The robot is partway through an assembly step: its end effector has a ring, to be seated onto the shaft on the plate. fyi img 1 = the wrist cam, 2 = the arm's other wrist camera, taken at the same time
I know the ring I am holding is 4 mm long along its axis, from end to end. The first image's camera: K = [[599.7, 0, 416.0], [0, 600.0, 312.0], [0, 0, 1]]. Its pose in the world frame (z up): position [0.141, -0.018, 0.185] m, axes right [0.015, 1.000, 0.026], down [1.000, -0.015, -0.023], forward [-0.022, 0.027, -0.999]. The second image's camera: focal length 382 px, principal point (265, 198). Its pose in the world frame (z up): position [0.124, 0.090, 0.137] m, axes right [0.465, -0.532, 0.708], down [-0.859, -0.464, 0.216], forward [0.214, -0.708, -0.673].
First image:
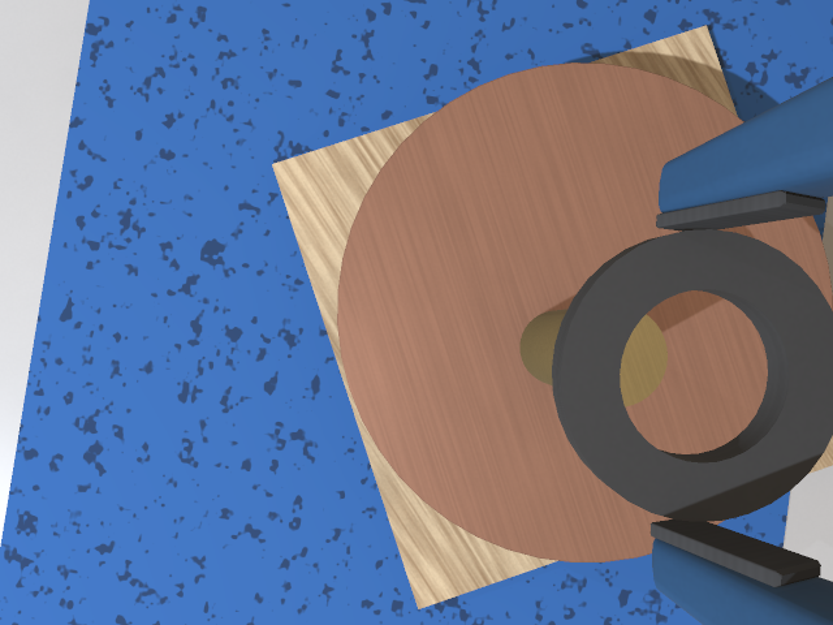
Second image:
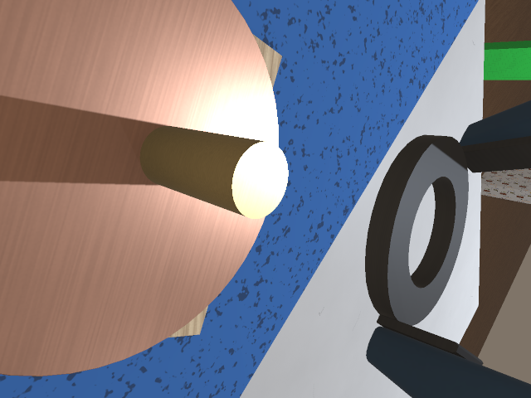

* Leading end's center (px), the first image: (688, 372)
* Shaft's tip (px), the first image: (616, 355)
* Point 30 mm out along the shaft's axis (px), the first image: (692, 366)
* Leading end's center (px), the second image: (412, 227)
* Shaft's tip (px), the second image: (262, 180)
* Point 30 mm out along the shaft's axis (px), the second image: (366, 208)
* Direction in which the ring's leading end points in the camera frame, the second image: [-0.71, -0.17, 0.68]
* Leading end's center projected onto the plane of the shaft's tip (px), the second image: (271, 189)
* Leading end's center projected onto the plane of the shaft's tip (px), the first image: (593, 357)
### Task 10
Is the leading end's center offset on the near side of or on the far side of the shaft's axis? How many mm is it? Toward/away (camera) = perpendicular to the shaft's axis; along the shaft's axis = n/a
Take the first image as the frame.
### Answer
Near side, 4 mm
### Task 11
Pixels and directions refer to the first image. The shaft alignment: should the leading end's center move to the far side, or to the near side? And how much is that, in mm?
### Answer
Far side, 4 mm
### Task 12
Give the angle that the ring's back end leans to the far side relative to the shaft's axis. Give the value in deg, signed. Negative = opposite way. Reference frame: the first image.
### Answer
1.8
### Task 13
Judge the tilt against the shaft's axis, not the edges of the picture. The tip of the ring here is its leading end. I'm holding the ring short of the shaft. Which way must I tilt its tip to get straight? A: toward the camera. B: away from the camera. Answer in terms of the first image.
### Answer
B
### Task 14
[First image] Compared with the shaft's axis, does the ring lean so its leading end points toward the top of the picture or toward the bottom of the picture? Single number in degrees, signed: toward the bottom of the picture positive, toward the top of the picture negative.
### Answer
-2.0
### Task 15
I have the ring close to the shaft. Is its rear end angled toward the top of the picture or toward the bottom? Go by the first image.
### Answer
Bottom
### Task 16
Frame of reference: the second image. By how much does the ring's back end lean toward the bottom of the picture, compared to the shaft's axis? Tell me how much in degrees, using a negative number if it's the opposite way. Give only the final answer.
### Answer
-2.6
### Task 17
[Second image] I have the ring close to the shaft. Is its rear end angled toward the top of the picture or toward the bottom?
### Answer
Top
